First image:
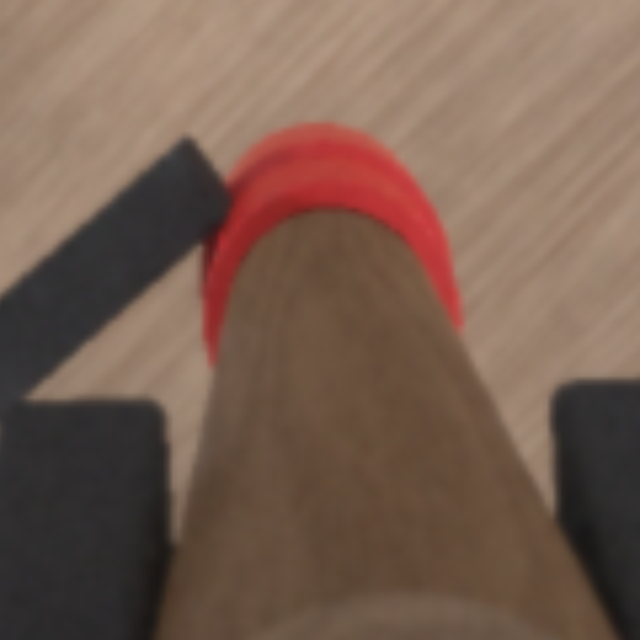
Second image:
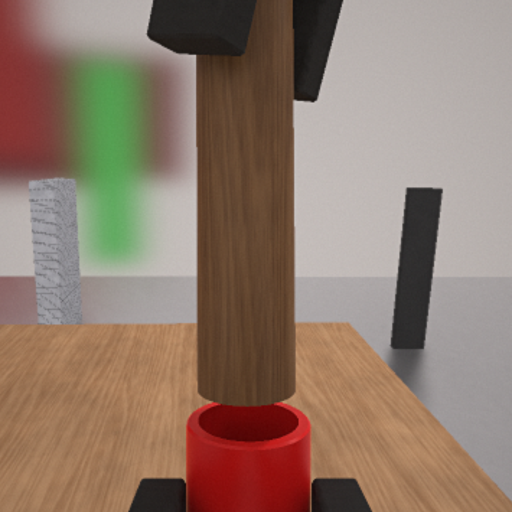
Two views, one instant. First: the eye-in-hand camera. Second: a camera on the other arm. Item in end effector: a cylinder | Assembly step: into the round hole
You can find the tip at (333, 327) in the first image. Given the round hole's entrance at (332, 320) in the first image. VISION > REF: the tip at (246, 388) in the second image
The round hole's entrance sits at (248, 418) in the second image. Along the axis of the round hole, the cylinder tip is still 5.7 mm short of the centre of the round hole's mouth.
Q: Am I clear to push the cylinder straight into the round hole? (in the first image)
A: Yes. It's lined up and straight, so push it straight in.
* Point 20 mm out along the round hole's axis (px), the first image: (339, 371)
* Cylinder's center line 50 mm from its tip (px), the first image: (357, 507)
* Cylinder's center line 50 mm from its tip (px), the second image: (244, 125)
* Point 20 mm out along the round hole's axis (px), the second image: (248, 312)
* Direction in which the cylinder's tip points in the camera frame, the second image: [0.00, 1.00, -0.02]
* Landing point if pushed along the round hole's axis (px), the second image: (246, 418)
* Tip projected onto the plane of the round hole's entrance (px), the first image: (331, 314)
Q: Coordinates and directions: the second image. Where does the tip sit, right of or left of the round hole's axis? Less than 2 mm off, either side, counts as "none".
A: none
